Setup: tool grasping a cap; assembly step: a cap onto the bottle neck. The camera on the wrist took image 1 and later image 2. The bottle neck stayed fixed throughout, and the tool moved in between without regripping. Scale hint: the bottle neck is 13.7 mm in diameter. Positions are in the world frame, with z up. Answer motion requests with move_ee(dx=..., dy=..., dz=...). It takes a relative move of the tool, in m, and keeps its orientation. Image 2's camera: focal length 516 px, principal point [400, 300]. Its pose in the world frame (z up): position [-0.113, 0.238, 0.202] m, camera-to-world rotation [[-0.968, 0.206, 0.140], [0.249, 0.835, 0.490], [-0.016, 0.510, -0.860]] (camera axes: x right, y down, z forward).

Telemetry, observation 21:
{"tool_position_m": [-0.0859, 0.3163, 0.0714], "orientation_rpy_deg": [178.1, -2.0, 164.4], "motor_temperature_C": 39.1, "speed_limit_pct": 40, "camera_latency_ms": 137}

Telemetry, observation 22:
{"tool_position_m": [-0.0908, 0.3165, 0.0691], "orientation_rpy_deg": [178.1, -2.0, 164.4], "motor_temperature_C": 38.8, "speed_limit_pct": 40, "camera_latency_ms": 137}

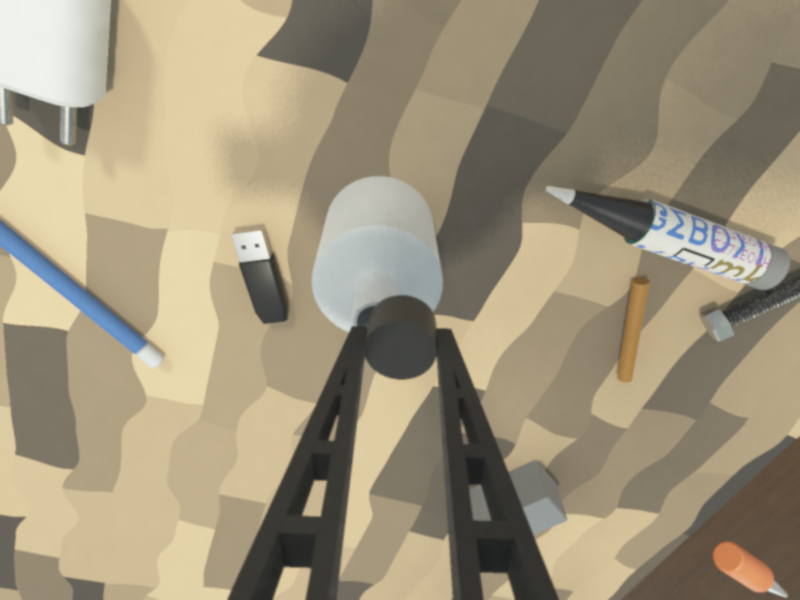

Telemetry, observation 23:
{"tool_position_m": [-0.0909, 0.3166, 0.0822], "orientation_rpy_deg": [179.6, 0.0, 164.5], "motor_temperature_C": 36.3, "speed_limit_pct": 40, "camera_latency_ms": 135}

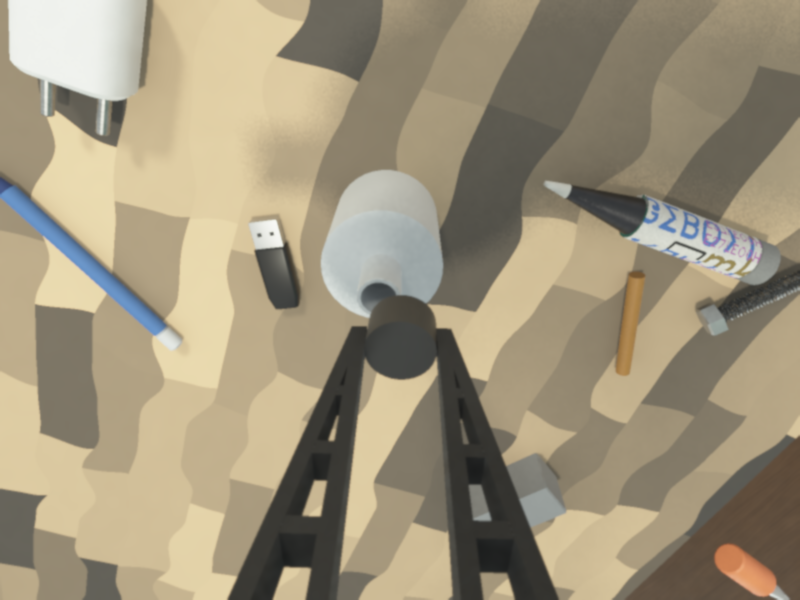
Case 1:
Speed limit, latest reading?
40%
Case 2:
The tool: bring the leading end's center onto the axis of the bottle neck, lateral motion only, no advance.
move_ee(dx=0.0074, dy=-0.0012, dz=0.0000)
